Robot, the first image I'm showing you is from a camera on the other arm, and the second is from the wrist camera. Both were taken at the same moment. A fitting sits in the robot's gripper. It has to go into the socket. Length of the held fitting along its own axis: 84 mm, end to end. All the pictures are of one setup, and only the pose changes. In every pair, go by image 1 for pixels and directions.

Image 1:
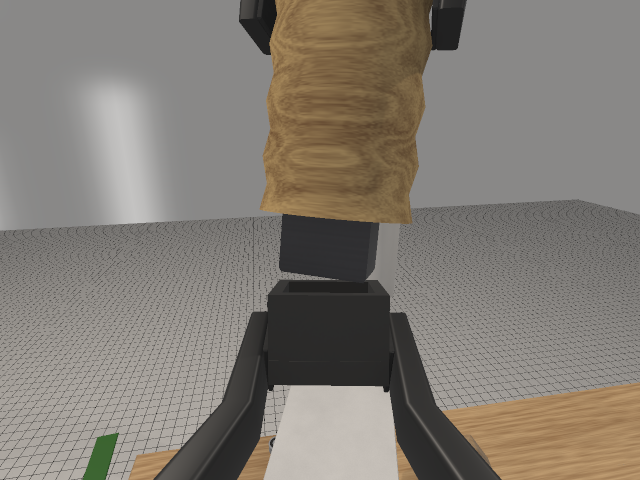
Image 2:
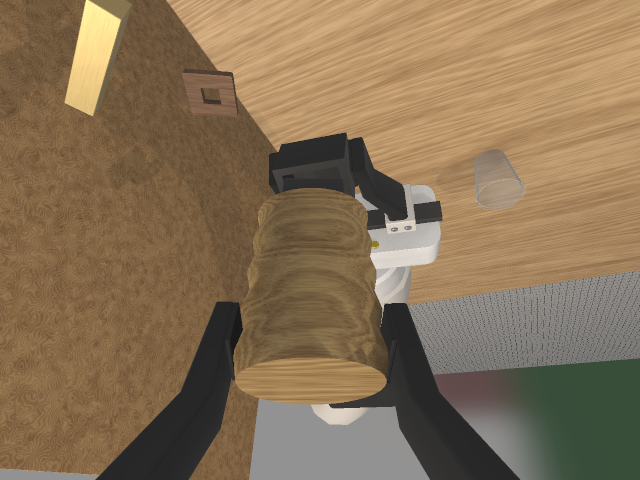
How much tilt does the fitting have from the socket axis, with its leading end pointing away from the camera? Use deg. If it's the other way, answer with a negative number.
4

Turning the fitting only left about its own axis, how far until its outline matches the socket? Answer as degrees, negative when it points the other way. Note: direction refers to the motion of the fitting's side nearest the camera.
-15

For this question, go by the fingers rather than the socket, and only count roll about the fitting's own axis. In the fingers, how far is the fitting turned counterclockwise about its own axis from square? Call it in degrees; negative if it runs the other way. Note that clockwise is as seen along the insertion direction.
0
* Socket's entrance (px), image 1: [328, 286]
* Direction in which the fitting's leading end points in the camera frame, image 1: [-0.08, 0.99, 0.12]

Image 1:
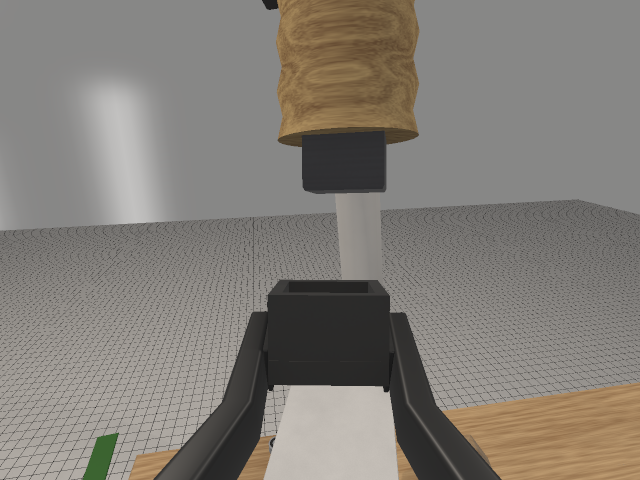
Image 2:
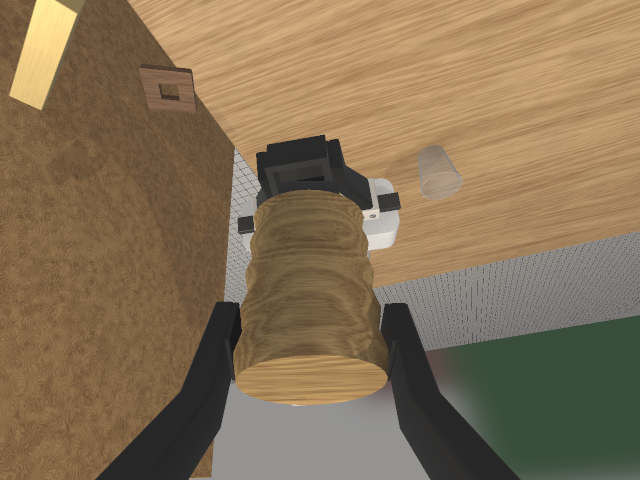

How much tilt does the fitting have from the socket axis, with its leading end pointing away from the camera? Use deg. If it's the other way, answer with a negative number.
0

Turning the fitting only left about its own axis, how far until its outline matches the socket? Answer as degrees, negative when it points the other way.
-11

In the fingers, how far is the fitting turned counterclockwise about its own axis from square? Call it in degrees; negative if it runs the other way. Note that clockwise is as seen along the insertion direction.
0
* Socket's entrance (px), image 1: [328, 286]
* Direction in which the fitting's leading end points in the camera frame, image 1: [0.01, 1.00, 0.06]

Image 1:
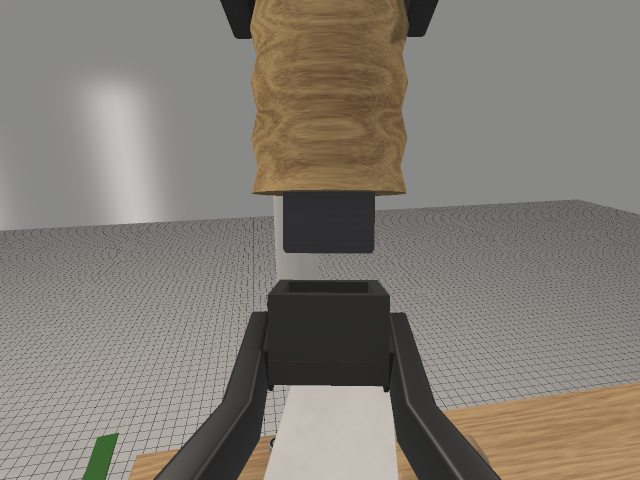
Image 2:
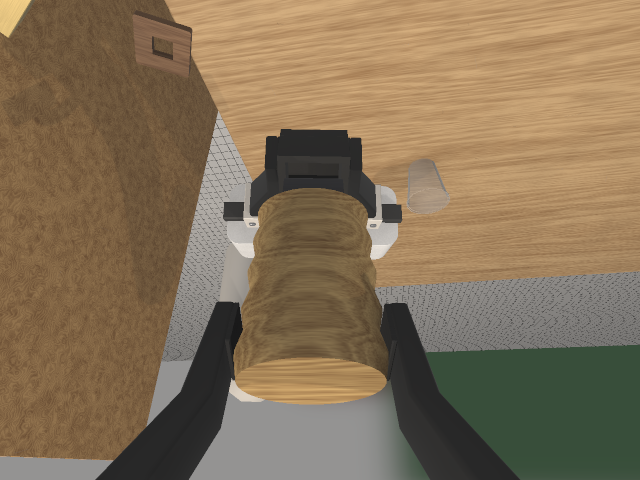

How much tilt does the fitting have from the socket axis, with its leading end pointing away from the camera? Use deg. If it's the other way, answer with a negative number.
0

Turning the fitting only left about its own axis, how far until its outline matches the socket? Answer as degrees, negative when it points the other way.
0

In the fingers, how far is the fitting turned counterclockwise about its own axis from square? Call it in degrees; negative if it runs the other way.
0
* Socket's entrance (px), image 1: [328, 286]
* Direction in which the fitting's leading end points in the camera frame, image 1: [0.00, 1.00, 0.06]

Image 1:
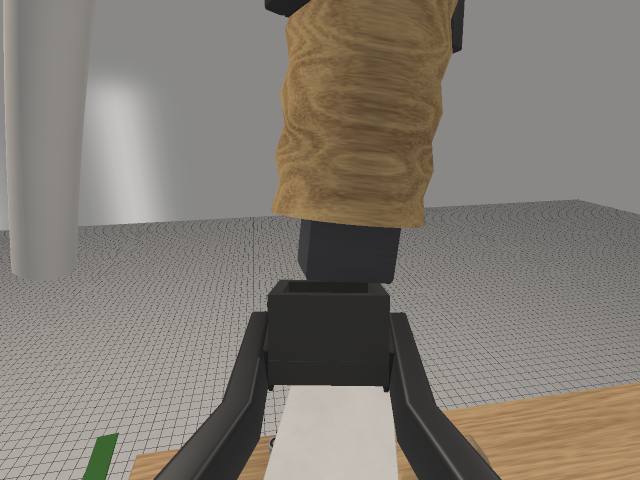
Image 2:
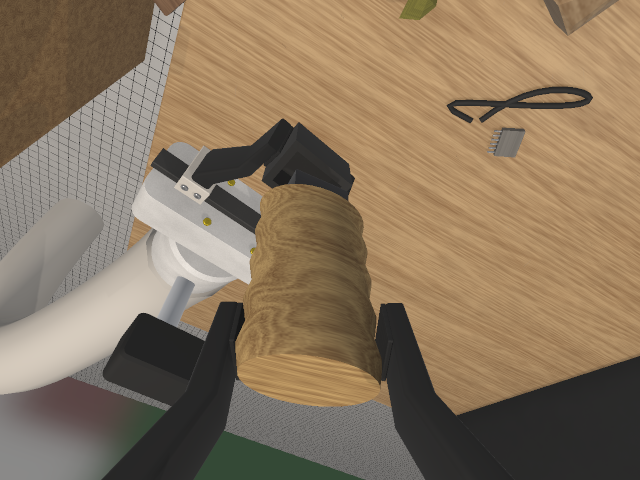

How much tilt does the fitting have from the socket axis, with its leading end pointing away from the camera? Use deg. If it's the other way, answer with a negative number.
7

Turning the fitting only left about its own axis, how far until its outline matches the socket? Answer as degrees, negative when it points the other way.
13

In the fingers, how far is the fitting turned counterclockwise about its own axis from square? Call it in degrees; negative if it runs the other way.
-27
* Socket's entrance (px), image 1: [328, 286]
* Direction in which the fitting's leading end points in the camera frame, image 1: [-0.10, 0.98, 0.18]
